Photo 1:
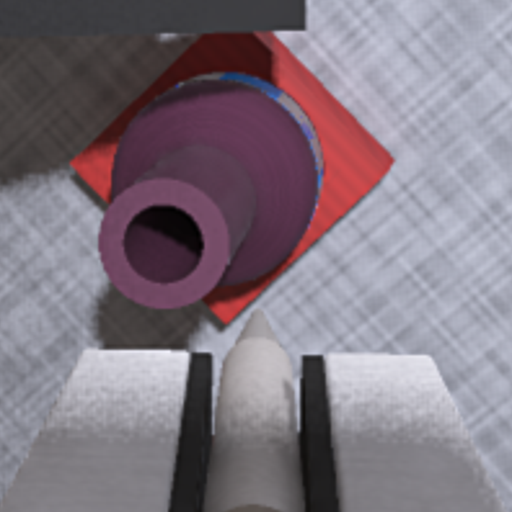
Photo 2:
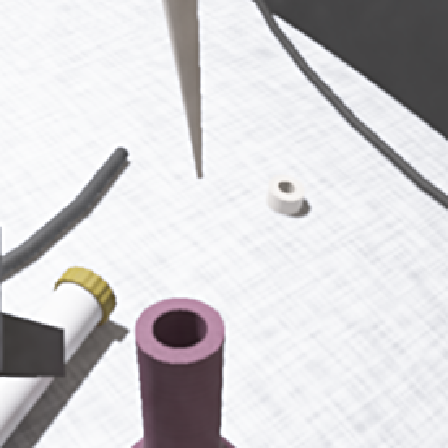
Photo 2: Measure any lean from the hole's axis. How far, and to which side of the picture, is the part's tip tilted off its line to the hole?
3.5° to the right

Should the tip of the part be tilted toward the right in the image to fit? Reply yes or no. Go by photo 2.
no

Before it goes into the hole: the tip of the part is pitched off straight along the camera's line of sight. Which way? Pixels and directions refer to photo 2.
Toward the lens

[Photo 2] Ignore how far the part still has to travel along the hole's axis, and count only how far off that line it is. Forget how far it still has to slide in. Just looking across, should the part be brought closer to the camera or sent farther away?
closer

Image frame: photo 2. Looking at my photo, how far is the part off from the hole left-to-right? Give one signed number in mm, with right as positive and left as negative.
+4.7 mm

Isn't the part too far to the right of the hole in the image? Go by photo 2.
Yes

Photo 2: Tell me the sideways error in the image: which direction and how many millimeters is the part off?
Right, 4.7 mm
